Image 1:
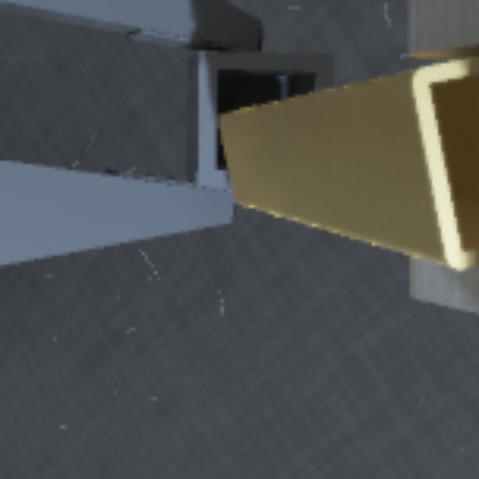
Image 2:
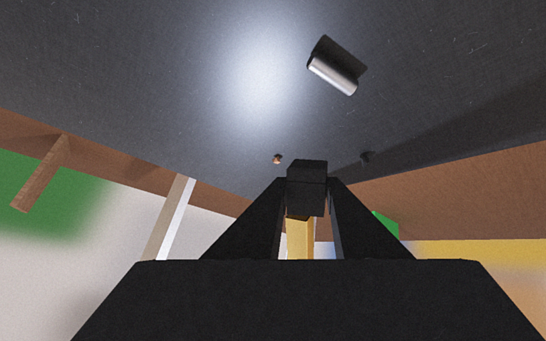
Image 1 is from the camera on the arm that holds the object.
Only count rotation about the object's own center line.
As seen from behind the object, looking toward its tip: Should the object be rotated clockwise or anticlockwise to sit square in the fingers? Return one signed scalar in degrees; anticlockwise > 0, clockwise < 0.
-11

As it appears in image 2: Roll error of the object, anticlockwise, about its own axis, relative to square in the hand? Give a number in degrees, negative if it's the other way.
-11

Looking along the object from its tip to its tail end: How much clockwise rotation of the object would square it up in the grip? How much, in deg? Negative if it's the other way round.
-11

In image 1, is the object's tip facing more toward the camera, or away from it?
Away

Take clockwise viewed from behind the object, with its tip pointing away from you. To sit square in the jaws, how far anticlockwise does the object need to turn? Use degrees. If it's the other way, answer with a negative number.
-11
